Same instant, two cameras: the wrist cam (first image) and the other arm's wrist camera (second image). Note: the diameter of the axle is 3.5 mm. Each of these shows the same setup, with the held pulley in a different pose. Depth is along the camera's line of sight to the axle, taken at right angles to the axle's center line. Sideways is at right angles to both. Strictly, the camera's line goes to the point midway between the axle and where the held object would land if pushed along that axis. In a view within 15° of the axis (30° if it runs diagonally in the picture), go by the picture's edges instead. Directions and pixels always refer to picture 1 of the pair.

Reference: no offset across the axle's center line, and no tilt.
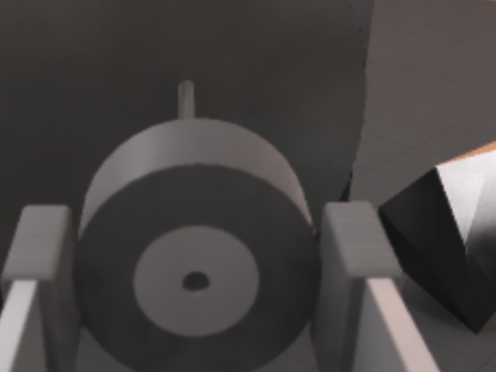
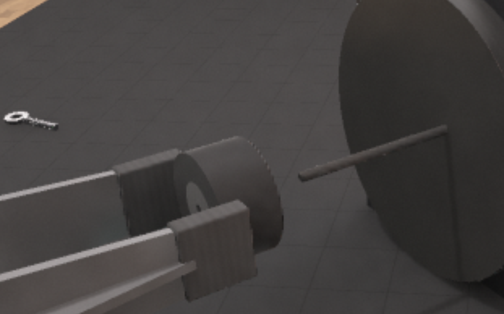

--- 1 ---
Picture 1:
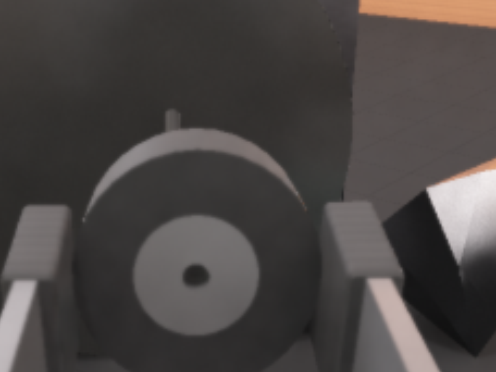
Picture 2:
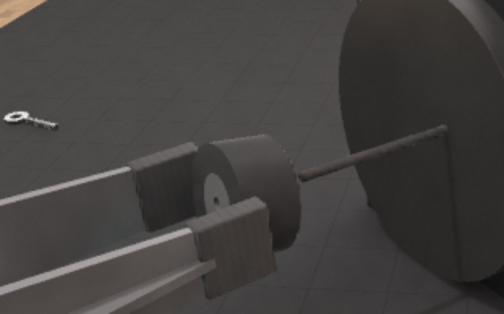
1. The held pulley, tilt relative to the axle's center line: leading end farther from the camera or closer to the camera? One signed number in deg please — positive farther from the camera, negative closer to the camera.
8
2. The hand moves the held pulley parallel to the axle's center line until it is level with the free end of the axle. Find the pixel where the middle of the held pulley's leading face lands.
(192, 214)

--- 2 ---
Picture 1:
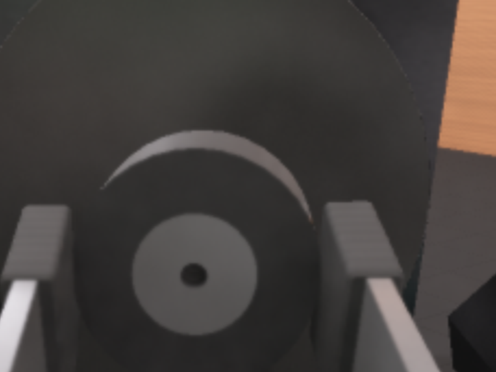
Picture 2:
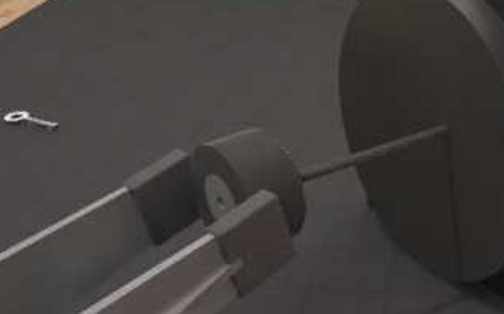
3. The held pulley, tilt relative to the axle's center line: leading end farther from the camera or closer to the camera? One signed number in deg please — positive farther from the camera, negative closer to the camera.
3
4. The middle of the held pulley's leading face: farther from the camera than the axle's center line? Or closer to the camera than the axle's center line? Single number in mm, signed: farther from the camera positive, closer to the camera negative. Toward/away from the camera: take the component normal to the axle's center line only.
-0.6
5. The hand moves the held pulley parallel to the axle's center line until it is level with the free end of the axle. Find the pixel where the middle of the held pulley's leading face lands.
(208, 229)

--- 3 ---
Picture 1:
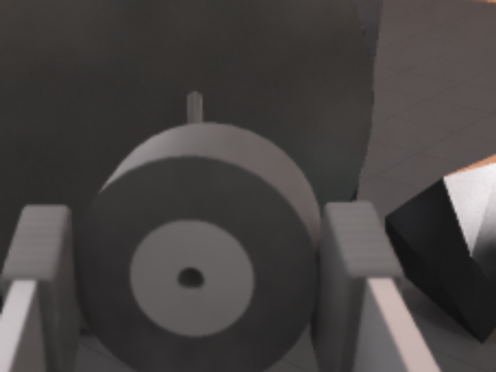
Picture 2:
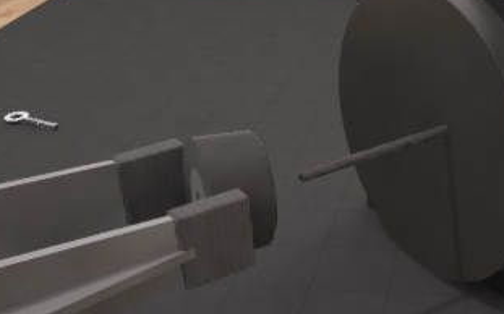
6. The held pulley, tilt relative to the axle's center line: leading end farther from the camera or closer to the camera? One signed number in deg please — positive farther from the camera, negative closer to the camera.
6
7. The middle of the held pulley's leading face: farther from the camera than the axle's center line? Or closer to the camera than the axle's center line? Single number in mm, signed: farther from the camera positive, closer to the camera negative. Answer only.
-1.2
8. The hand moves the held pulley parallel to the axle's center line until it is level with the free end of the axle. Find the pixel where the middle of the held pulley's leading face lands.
(205, 197)

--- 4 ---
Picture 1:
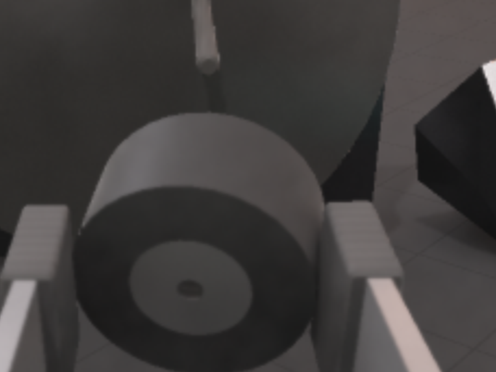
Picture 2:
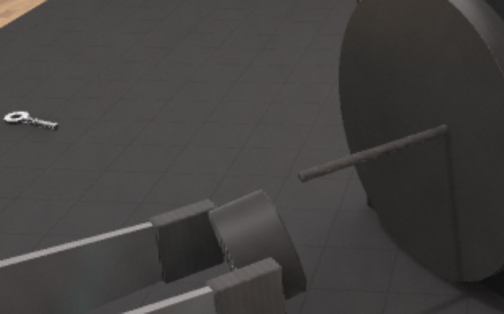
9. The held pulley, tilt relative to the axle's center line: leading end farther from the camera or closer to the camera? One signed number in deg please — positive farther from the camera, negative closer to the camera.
-11
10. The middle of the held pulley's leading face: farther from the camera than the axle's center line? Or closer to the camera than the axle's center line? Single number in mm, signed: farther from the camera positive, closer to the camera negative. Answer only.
20.5
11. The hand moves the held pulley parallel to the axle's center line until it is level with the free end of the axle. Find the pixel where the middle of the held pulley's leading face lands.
(207, 193)
